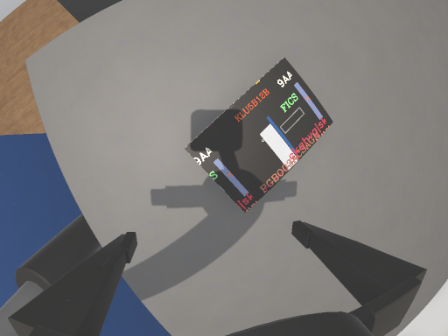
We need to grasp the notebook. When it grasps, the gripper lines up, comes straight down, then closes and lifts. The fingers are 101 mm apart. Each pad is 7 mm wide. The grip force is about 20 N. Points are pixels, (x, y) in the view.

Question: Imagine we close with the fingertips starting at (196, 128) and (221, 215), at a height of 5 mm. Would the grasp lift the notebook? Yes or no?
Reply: No
